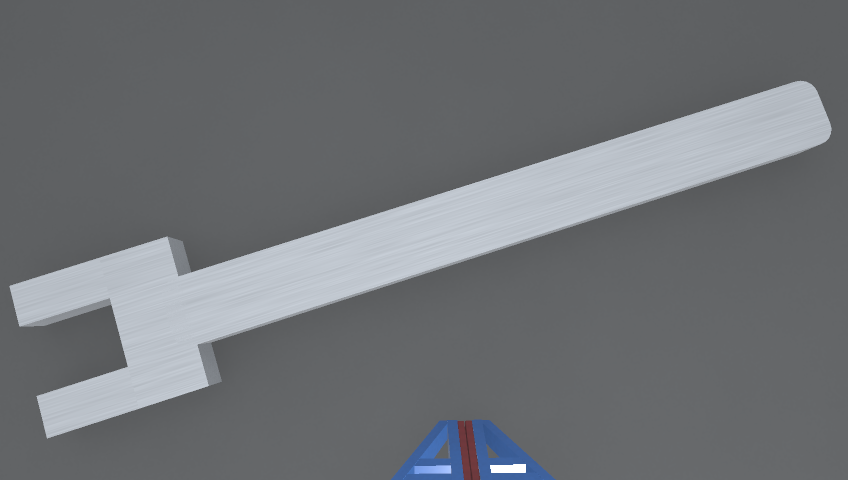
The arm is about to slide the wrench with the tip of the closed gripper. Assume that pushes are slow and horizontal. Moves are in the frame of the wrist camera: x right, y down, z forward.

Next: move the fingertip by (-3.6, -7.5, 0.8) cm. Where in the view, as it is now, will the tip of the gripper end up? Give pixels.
(309, 101)

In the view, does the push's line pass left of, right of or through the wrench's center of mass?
Left of it

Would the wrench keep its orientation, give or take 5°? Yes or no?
No
